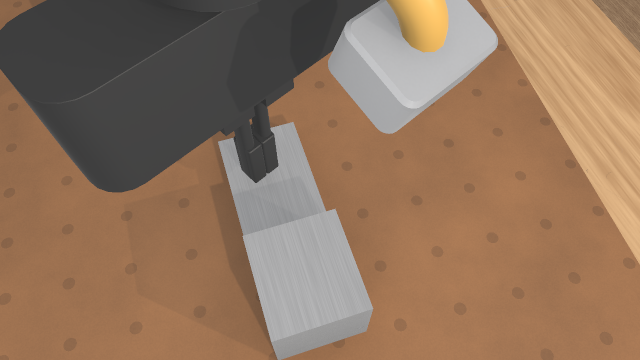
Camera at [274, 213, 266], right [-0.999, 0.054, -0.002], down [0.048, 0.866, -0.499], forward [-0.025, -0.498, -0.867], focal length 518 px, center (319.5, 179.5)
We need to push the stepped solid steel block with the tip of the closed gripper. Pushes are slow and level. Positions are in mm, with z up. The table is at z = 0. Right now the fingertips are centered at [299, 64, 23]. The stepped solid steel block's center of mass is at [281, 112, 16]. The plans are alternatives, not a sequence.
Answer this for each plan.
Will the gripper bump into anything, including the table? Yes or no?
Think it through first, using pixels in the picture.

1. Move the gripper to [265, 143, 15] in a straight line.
Path of the gripper's tip: [260, 167] to [331, 311]
Height above the table: 23 mm to 15 mm
After 37 mm, a finger hits the stepped solid steel block at [283, 224].
Answer: Yes

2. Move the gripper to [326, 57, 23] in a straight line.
Path of the gripper's tip: [260, 167] to [210, 158]
Height above the table: 23 mm to 23 mm
Nothing is in the way.
Answer: No

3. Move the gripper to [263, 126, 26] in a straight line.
Path of the gripper's tip: [260, 167] to [332, 269]
Height above the table: 23 mm to 26 mm
After 37 mm, a finger hits the stepped solid steel block at [291, 221].
Answer: Yes

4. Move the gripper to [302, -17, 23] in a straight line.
Path of the gripper's tip: [260, 167] to [255, 58]
Height above the table: 23 mm to 23 mm
Nothing is in the way.
Answer: No

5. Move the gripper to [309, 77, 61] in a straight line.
Path of the gripper's tip: [260, 167] to [230, 150]
Height above the table: 23 mm to 61 mm
Nothing is in the way.
Answer: No
